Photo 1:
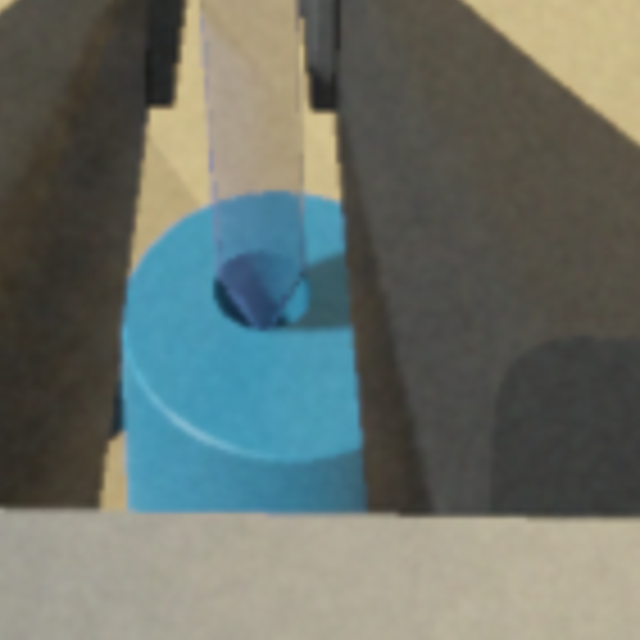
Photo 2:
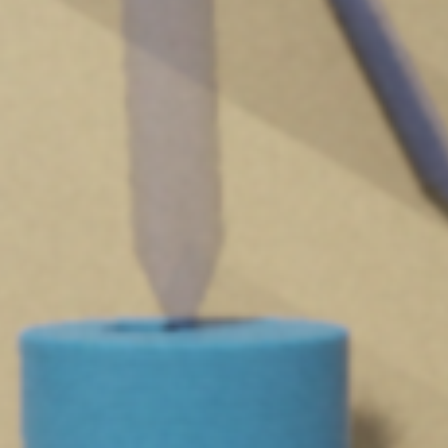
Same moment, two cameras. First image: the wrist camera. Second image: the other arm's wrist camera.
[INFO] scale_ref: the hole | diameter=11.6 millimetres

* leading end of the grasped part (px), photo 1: (263, 322)
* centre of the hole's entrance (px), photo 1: (261, 289)
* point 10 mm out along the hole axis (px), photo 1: (263, 226)
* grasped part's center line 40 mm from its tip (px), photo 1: (250, 44)
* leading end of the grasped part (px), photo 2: (182, 328)
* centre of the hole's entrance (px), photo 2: (151, 327)
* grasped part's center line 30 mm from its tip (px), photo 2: (169, 54)
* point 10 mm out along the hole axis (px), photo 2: (150, 240)
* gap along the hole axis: 0 mm
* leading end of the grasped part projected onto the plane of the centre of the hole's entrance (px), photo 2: (182, 329)
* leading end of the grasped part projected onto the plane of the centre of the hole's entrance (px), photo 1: (263, 323)

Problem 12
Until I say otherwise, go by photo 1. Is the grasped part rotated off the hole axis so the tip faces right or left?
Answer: right

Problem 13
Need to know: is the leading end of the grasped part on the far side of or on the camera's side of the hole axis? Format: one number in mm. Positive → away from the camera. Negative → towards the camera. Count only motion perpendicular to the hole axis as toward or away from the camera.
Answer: -5

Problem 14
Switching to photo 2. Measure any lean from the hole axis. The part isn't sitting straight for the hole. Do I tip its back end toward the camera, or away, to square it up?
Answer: Away

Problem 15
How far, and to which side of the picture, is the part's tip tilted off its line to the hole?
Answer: 2° to the right
